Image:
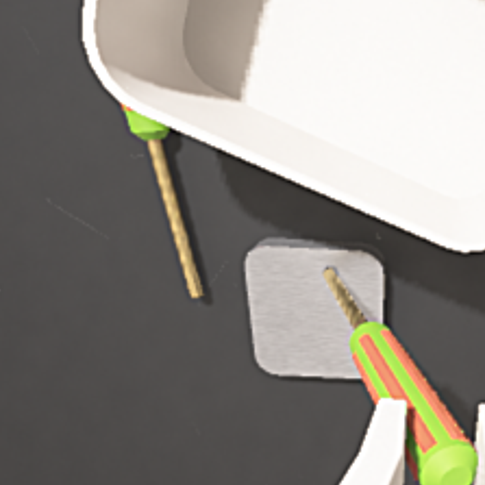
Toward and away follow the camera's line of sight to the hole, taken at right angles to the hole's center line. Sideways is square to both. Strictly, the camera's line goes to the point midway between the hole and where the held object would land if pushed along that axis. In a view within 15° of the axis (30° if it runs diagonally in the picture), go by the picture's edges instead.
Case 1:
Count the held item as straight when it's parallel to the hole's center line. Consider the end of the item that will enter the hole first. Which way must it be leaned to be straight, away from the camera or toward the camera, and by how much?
Toward the camera, 10°
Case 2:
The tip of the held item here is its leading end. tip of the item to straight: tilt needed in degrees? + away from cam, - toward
-10°
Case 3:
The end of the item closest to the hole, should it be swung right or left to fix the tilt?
It should be swung right.
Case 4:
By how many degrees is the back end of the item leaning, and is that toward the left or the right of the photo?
18°, toward the right.
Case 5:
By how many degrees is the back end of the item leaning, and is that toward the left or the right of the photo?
18°, toward the right.
